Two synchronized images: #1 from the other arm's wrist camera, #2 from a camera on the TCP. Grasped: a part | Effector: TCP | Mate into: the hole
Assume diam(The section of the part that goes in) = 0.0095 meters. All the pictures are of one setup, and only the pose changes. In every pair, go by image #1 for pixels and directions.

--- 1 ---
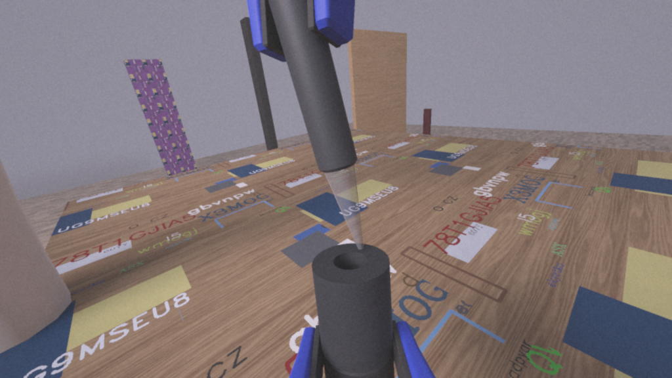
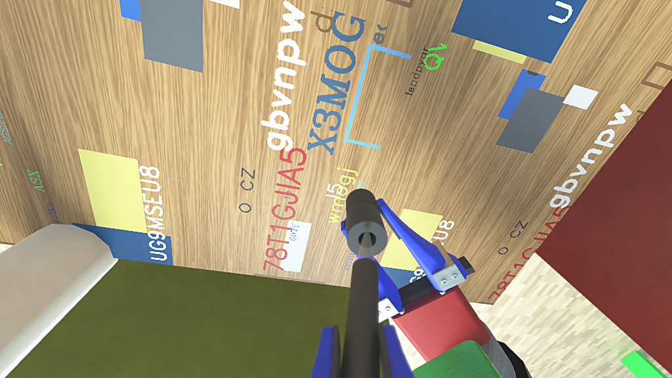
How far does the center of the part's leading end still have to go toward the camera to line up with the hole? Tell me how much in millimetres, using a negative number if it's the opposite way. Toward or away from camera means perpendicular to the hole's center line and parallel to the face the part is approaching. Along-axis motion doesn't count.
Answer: 6

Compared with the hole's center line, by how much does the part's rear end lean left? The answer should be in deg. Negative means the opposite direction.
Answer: 10

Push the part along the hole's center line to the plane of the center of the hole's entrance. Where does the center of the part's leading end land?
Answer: [361, 250]

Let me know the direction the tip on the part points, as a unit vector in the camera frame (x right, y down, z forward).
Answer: [0.26, 0.93, 0.27]

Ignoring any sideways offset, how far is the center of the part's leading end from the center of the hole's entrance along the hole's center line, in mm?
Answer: 1 mm

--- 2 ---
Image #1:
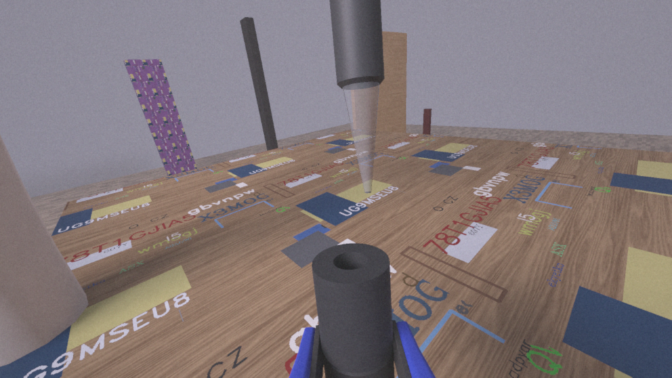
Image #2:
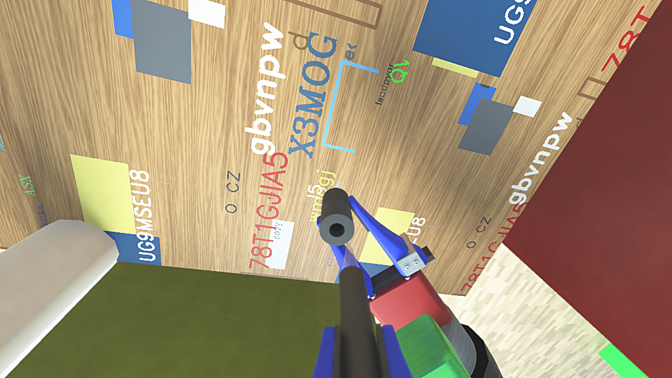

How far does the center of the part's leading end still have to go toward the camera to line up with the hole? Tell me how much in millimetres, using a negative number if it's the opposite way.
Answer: -1

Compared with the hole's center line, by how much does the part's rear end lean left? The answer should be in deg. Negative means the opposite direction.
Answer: 0

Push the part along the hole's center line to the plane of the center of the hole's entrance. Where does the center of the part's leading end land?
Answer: [372, 261]

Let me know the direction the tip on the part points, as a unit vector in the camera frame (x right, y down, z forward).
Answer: [0.10, 0.97, 0.22]

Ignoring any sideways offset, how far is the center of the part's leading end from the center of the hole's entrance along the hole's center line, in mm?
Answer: 22 mm

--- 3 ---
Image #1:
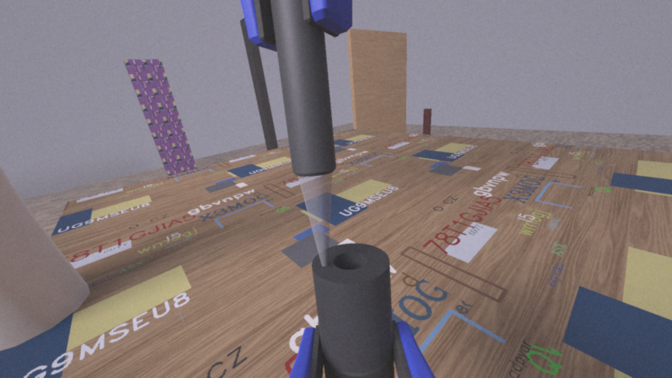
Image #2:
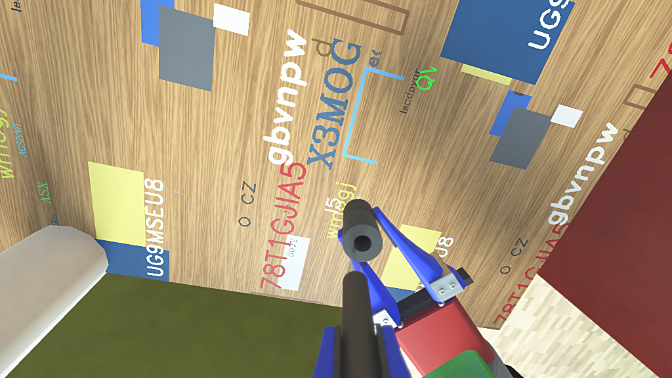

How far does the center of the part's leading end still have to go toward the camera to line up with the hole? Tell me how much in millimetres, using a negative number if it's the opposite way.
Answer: -1

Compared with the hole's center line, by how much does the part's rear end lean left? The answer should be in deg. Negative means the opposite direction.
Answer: 0

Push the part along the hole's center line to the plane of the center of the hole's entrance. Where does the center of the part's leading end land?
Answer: [324, 265]

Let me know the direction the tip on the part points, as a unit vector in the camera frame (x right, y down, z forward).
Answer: [0.09, 0.97, 0.22]

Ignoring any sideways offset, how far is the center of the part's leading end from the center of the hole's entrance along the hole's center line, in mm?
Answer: 0 mm

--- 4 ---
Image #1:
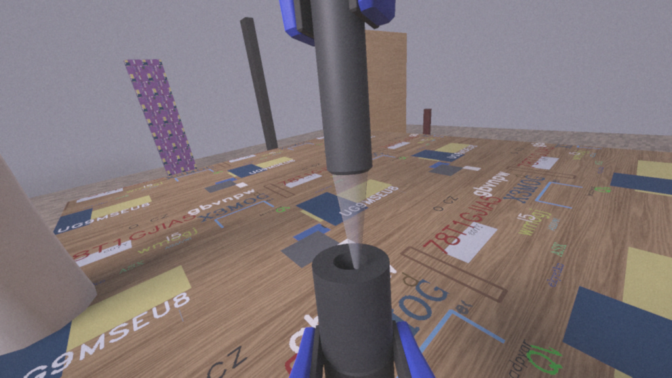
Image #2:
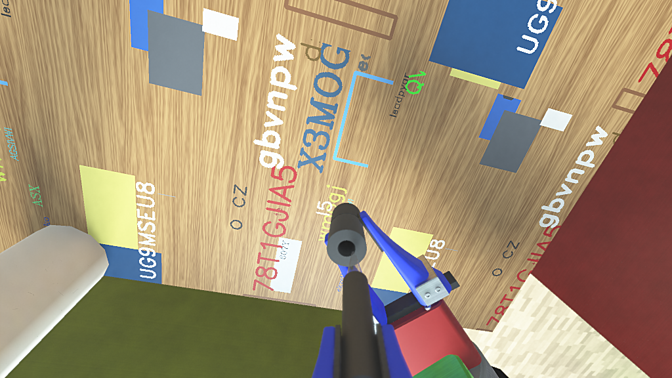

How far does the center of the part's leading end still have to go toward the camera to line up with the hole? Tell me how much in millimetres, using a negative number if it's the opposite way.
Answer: -4

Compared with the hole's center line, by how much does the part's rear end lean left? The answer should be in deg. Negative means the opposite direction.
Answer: 0

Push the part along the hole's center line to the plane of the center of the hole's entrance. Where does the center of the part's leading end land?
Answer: [357, 267]

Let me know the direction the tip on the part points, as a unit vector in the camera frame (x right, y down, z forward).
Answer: [0.09, 0.97, 0.22]

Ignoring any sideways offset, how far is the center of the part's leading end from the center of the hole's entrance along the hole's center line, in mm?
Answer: 0 mm
